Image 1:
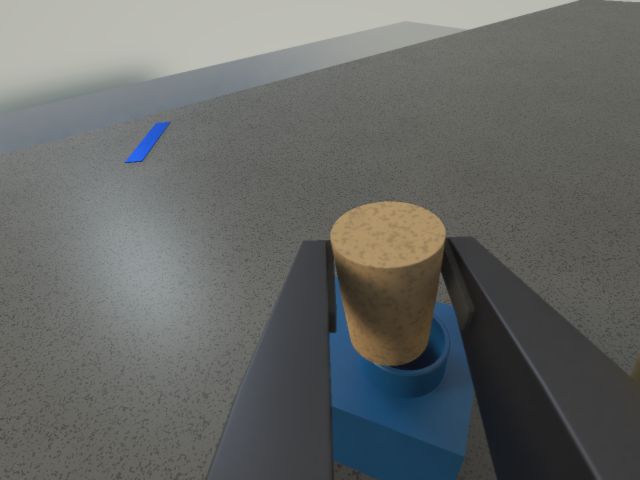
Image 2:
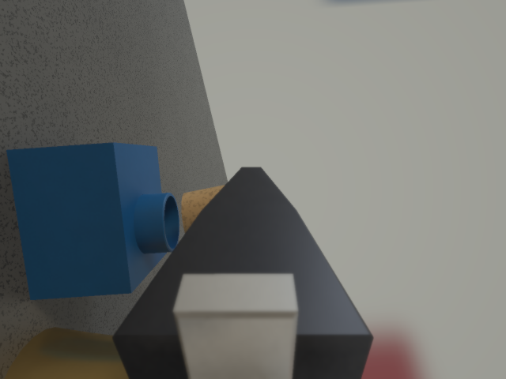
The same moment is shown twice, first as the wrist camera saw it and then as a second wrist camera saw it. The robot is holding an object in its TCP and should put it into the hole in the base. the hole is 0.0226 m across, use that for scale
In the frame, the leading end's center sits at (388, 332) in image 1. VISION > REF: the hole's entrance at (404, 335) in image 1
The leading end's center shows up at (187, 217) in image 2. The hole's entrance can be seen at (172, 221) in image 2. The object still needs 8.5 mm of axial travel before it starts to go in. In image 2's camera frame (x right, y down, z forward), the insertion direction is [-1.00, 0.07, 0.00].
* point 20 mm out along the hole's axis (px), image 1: (409, 285)
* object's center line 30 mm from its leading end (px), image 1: (386, 240)
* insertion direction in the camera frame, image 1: [0.07, 0.78, 0.62]
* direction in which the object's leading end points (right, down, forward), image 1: [0.12, 0.80, 0.59]
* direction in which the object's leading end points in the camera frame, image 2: [-0.99, 0.13, -0.01]
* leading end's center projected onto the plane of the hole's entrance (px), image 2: (166, 218)
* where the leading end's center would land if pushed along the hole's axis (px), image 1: (387, 352)
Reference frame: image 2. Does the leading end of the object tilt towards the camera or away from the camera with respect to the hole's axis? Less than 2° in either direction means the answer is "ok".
ok
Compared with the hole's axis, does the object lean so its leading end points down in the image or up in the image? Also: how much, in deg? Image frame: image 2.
down, 3°
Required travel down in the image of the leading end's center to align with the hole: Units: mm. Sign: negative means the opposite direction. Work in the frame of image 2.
1.4
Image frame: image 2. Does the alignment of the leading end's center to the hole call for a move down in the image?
yes
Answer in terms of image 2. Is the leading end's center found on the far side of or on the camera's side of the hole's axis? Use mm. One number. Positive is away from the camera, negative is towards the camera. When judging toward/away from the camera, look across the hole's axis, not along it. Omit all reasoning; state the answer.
-7.5
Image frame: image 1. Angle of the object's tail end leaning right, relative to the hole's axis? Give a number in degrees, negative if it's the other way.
-3
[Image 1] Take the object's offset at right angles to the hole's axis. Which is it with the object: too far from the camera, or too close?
Too close to the camera, 6.4 mm.
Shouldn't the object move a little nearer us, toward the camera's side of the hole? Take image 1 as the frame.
No
